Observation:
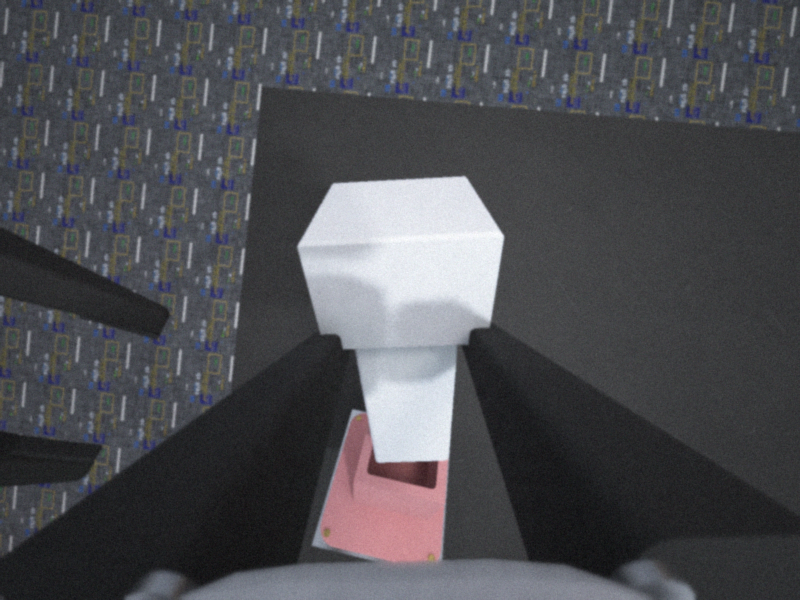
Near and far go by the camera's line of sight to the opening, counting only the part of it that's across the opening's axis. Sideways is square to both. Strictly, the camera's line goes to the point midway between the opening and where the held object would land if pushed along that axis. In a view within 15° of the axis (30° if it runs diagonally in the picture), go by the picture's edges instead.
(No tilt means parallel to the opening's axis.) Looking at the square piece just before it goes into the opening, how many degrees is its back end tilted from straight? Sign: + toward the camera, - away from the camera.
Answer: -7°
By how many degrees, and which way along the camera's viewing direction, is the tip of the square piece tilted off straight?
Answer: 7° toward the camera
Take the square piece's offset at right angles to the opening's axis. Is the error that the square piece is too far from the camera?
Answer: Yes
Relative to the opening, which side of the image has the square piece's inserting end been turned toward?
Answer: Right
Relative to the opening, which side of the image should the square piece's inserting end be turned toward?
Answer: Left
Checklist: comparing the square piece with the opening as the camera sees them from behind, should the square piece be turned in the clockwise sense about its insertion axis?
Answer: Yes
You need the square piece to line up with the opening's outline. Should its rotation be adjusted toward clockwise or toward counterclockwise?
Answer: It should be adjusted toward clockwise.
